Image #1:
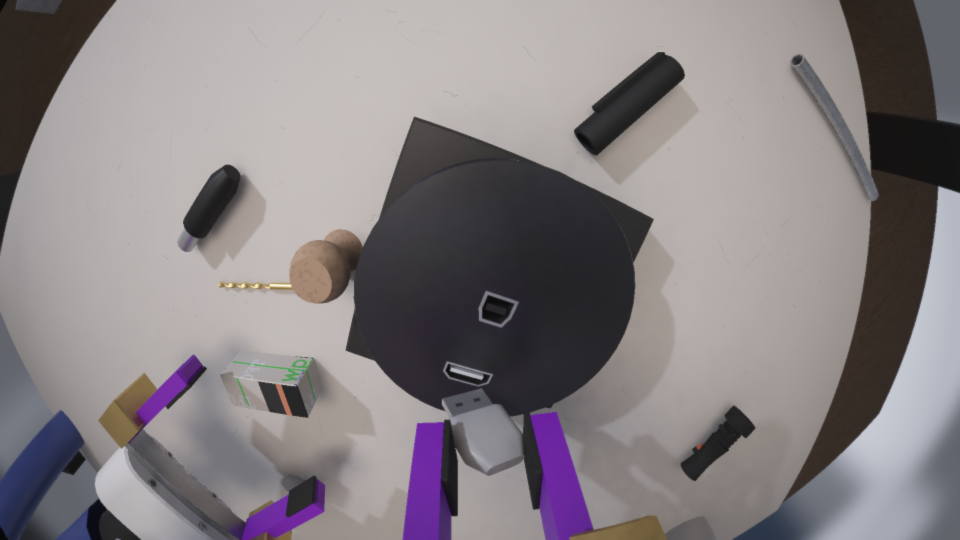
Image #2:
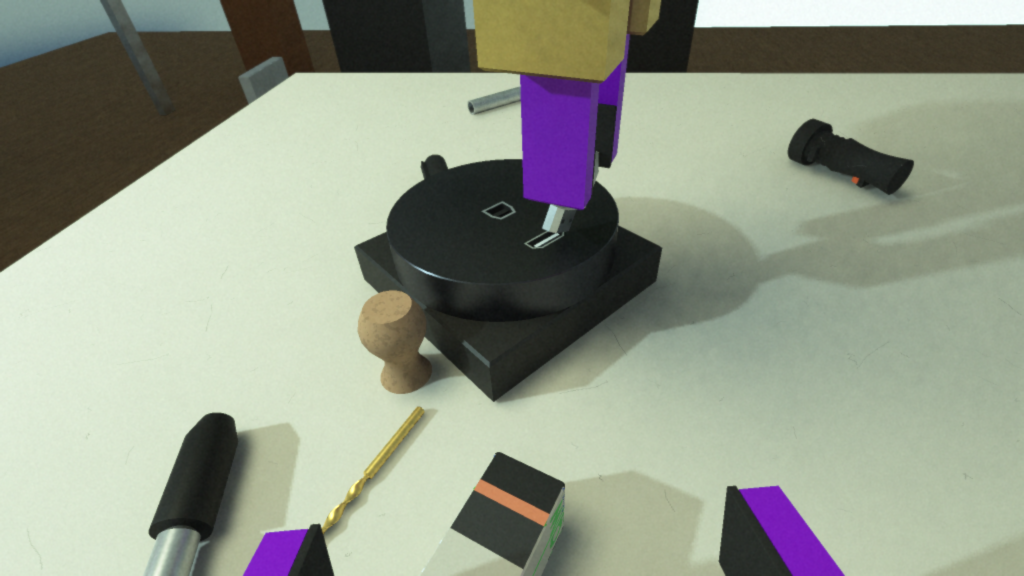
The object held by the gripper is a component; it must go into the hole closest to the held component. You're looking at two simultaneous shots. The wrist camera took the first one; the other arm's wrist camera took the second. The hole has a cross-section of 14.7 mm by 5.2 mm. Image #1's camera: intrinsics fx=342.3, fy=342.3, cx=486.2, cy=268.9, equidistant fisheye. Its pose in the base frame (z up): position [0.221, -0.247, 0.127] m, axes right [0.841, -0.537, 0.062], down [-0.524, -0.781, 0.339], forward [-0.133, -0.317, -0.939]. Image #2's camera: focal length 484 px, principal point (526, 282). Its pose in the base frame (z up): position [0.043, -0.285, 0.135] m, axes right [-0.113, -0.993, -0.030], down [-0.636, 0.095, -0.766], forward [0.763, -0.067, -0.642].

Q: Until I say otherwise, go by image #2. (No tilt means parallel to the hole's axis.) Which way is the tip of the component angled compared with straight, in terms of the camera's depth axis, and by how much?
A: Toward the camera, 20°

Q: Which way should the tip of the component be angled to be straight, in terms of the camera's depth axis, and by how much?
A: Away from the camera, 20°

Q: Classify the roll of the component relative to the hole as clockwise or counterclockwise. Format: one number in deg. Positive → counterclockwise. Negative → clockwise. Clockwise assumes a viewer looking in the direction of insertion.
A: 14

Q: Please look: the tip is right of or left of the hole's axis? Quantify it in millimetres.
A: 3.5 mm right

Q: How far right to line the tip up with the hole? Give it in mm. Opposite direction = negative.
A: -3.5

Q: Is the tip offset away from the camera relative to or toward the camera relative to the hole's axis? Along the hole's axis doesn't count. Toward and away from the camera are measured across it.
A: toward

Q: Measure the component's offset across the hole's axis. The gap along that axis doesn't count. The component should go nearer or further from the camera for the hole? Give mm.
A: Further, 3.7 mm.

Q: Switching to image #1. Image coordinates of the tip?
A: (461, 397)

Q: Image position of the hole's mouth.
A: (466, 375)

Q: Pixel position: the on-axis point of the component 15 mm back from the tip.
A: (483, 431)

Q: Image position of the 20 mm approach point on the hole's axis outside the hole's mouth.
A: (467, 417)

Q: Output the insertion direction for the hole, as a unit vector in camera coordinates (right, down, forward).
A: [-0.06, -0.34, 0.94]

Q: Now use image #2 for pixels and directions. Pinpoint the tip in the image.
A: (556, 230)

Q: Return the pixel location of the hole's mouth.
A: (546, 238)

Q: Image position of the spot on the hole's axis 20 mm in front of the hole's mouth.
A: (546, 187)

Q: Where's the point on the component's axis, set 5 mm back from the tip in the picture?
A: (561, 216)

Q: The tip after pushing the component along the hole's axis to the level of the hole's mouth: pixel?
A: (556, 244)

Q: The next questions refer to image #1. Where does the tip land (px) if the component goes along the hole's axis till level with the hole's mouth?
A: (461, 386)
